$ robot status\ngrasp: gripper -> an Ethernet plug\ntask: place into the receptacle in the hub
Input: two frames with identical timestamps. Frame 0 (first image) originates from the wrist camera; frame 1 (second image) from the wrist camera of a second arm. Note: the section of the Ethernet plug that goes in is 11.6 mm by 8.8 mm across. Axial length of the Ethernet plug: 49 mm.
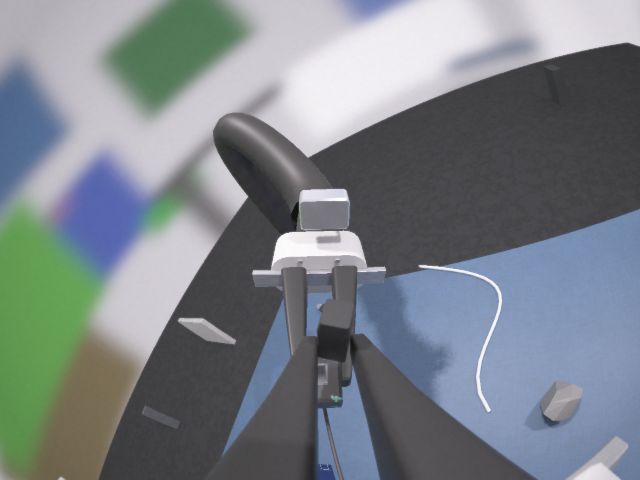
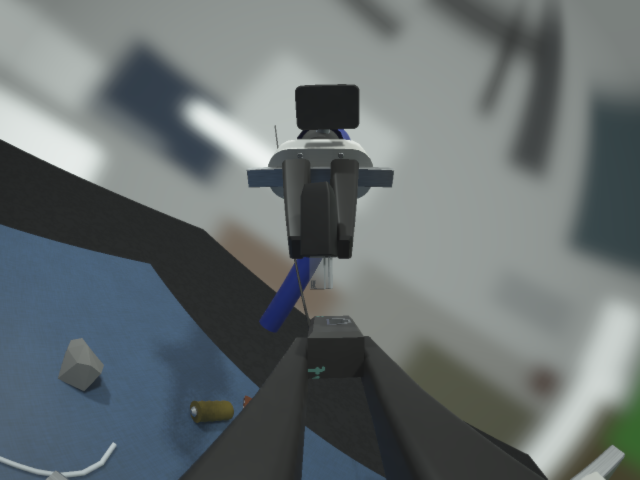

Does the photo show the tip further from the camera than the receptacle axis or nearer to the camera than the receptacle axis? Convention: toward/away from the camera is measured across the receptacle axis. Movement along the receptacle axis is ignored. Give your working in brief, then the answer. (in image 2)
Image 2: tip at x=320, y=288, receptacle at x=336, y=321
Image 1: tip at x=333, y=357, receptacle at x=320, y=374
Let g be the gap along the axis, d the offset away from image 2's camera, and s the offset to the right in image 2
s ≈ -7.6 mm
In image 2 it looks 15.2 mm out along the axis: 0.98 g + 0.19 d + 0.01 s = 15.2
In image 1 it looks 9.3 mm out along the axis: 0.33 g - 0.94 d + 0.04 s = 9.3
Solving: g = 16.4 mm, d = -4.4 mm
Answer: nearer
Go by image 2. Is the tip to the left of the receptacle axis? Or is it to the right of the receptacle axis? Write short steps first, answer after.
Tip at x=320, y=288, receptacle at x=336, y=321
Gap along the axis ≈ 16.4 mm
Pushed straight in, it lands at x=320, y=323
Its miss has a component of 16.0 px to the left
Scale that way ≈ 2.1 px/mm
Offset = 16.0 / 2.1 = 7.6 mm
Answer: left
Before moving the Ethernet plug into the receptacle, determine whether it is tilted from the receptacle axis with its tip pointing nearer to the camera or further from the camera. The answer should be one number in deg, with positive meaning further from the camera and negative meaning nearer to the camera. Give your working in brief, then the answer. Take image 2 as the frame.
If it were straight, the Ethernet plug would be seen about 86° from end-on
It's seen about 87° from end-on
Its rear end leans 87 - 86 = 1° further from the camera, so its tip points nearer to the camera
Answer: -1
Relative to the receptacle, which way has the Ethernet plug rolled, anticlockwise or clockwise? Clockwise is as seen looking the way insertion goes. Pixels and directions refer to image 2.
clockwise
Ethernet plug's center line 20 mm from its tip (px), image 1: x=334, y=343
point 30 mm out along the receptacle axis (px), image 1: x=319, y=355
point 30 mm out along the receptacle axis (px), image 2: x=336, y=260
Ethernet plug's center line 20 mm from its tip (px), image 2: x=319, y=246
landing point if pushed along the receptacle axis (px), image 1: x=332, y=367
